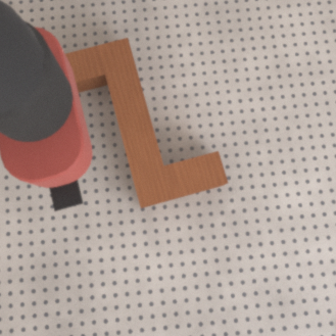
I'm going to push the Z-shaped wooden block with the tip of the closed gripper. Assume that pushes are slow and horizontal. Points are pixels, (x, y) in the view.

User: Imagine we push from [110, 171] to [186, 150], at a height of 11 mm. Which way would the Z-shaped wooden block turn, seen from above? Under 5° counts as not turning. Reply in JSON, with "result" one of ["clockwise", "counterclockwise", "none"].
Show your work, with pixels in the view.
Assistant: In the view, it goes mostly right.
The center of mass is at [134, 123].
The push's line passes below the center of mass.
Pushing right, below the center of mass, turns it counterclockwise.
Answer: {"result": "counterclockwise"}
